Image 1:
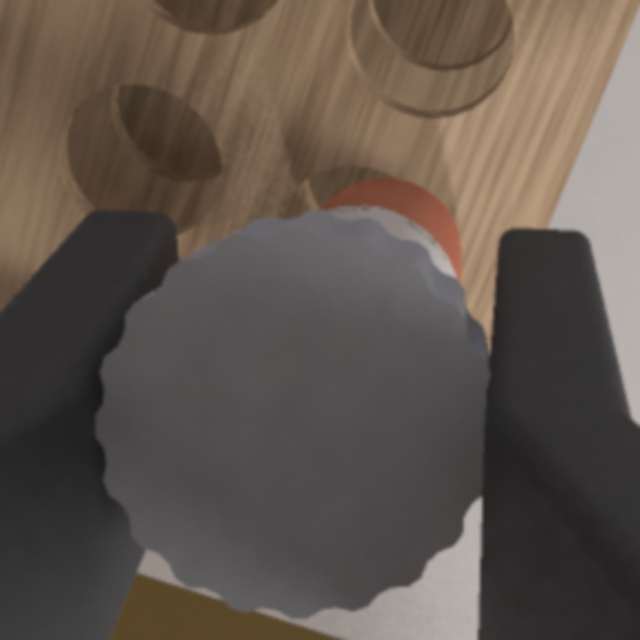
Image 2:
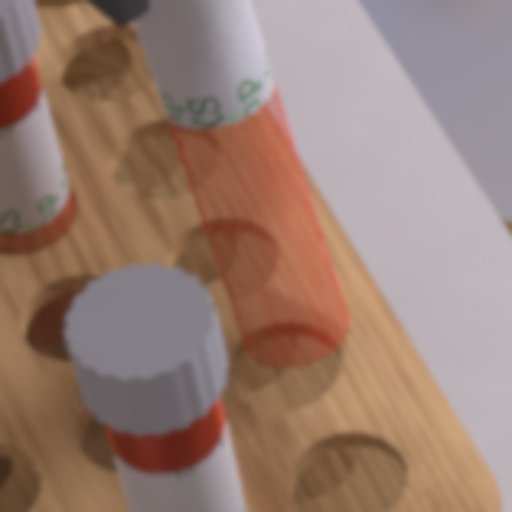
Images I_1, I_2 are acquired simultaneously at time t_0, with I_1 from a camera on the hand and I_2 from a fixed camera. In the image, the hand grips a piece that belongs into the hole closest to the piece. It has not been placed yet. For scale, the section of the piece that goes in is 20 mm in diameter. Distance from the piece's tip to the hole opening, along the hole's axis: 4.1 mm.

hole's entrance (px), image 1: (355, 242)
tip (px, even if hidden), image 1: (386, 252)
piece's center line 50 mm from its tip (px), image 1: (362, 300)
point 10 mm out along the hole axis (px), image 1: (346, 268)
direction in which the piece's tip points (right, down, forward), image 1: [-0.06, -0.15, 0.99]
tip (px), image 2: (298, 337)
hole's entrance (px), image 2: (284, 366)
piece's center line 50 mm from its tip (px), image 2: (227, 121)
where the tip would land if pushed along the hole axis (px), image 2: (301, 351)
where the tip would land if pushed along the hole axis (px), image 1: (389, 242)
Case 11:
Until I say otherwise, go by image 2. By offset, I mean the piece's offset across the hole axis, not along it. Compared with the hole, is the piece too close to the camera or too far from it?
Too far
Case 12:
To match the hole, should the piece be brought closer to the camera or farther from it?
Closer
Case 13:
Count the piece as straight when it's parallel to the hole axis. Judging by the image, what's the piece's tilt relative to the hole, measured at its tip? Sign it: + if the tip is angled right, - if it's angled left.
6°
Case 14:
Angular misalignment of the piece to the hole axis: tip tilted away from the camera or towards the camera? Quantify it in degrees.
towards, 13°
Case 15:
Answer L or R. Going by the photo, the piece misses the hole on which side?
R
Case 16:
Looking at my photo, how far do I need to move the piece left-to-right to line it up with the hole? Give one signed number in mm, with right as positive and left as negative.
-4 mm
